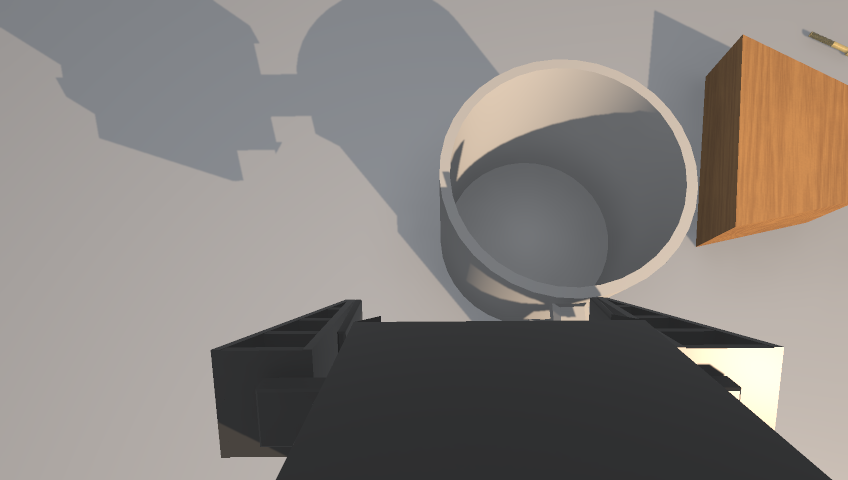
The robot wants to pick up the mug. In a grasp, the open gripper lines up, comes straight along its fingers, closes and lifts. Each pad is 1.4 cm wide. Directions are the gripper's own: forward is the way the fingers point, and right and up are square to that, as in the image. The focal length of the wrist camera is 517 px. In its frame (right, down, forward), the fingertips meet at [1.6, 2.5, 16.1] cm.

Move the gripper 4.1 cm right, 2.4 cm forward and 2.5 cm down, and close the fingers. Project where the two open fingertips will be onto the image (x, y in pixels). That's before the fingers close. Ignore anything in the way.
[486, 363] and [681, 362]

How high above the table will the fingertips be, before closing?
5.3 cm

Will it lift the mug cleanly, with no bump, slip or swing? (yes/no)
yes

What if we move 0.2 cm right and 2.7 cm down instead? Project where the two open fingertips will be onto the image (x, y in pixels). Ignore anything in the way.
[373, 402] and [592, 401]
